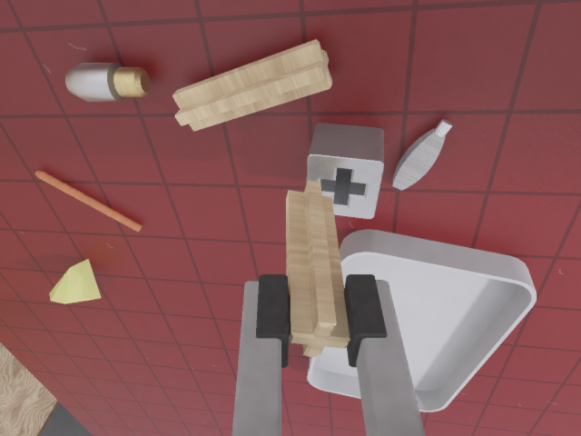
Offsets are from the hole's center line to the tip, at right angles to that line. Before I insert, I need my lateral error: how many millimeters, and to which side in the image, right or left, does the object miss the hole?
14.3 mm, left
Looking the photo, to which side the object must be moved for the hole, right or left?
Right
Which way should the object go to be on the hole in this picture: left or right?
right
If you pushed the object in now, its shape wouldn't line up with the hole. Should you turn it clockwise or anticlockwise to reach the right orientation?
Turn it anticlockwise.
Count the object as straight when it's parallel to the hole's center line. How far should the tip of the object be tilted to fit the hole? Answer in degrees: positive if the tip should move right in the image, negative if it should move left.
+10.4°
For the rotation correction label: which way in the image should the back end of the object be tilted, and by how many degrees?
Left, 10.4°
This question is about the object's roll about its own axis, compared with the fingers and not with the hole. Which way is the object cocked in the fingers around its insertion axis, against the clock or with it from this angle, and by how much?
With the clock, 11.7°
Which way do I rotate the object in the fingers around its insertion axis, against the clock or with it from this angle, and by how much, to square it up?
Against the clock, 11.7°
